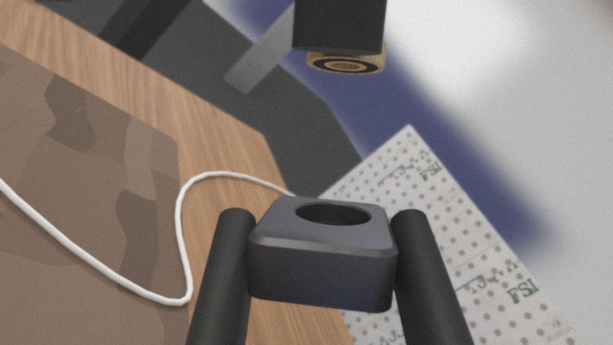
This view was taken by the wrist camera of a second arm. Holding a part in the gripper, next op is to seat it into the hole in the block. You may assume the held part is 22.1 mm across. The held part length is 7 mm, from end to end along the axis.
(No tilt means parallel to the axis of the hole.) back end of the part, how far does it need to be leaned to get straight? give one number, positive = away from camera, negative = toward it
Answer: -7.2°
